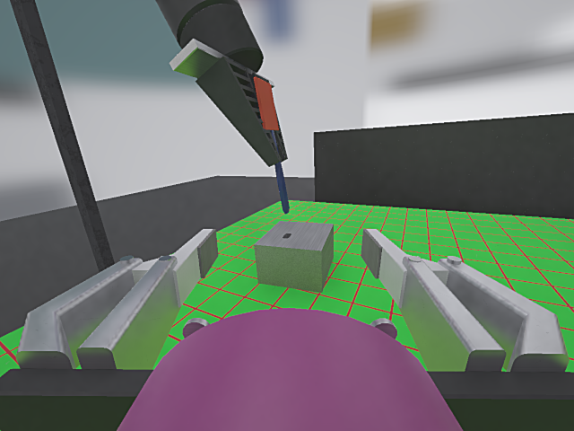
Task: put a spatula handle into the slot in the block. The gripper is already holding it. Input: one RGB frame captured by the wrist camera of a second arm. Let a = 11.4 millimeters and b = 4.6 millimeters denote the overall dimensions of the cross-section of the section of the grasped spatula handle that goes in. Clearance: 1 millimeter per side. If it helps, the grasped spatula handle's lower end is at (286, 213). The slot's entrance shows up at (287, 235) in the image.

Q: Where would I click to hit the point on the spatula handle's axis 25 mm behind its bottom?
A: (282, 187)
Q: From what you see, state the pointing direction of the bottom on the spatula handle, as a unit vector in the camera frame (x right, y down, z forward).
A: [0.17, 0.95, 0.25]
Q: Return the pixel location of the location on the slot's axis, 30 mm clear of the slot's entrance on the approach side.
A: (285, 206)
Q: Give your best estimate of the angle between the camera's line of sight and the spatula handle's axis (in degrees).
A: 76
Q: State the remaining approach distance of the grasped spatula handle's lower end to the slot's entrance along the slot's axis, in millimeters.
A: 22.6 mm
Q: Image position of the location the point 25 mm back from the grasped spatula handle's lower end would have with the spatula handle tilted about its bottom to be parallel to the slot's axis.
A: (285, 187)
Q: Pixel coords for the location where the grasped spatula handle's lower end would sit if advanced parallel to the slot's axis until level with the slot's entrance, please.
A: (288, 234)
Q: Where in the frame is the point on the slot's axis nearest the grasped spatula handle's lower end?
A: (285, 213)
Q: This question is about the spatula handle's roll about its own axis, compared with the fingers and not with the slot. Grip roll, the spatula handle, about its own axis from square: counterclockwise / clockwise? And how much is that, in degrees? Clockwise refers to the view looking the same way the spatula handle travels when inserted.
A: Hard to tell from this view: probably between 26° clockwise and 13° counterclockwise. I'd look again from closer, or from another side.
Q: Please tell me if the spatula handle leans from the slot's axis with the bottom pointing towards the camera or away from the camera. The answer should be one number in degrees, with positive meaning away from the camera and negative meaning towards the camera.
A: -2
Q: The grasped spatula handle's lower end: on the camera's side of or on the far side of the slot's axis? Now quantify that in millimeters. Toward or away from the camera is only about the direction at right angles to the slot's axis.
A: Unclear from this view: probably between 5.0 mm to the camera's side and 6.0 mm to the far side. I'd look again from closer, or from another side.
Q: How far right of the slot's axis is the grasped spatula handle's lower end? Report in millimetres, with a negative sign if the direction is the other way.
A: 1.2
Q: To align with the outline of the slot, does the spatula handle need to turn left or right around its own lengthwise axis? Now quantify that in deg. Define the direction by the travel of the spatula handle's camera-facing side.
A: Unclear from this view: probably between 19° left and 21° right. A closer look or another angle would help.
